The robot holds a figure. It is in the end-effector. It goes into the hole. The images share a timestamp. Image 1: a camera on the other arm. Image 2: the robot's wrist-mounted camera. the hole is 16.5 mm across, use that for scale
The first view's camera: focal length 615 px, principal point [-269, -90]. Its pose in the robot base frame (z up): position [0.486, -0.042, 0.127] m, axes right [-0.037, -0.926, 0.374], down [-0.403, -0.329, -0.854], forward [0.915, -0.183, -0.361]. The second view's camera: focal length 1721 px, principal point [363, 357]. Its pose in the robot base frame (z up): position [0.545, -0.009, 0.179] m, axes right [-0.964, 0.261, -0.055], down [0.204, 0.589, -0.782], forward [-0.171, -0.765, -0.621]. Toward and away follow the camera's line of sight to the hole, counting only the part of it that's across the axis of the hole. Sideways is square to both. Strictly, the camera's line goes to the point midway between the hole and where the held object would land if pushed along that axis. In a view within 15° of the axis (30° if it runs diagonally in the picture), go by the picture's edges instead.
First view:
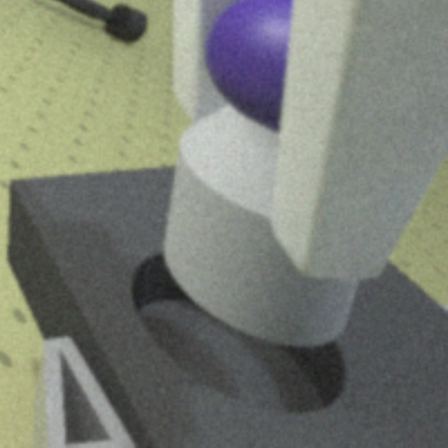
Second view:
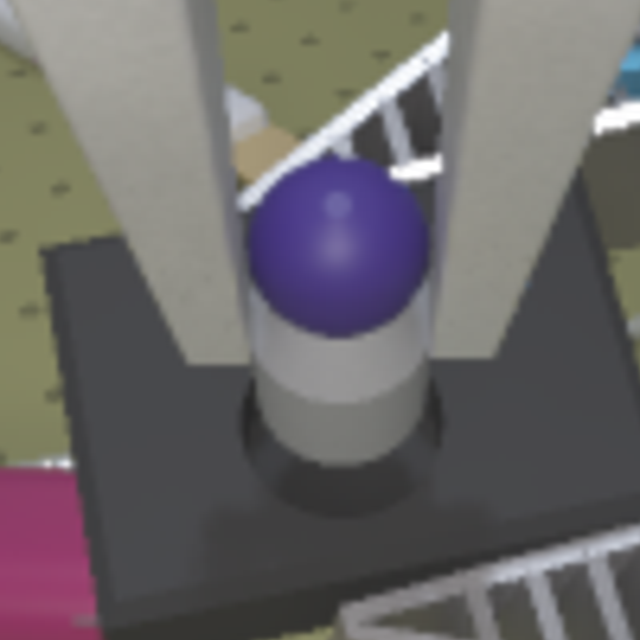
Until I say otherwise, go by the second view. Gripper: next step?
It's lined up and straight, so slide it straight in.
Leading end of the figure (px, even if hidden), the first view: [248, 279]
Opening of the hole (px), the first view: [230, 321]
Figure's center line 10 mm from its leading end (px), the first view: [266, 198]
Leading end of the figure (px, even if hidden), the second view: [341, 386]
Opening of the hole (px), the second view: [342, 421]
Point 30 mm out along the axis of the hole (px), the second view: [338, 259]
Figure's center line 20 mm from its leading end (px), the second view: [339, 276]
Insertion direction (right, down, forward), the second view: [0.00, 0.38, 0.92]
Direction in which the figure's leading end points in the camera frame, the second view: [0.00, 0.39, 0.92]
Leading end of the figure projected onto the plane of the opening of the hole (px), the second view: [342, 412]
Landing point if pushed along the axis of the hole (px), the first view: [238, 322]

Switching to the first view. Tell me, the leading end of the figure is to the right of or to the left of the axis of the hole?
Right

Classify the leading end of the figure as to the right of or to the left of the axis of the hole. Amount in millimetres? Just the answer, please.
0.6 mm right

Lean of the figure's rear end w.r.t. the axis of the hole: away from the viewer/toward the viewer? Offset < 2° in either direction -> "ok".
ok
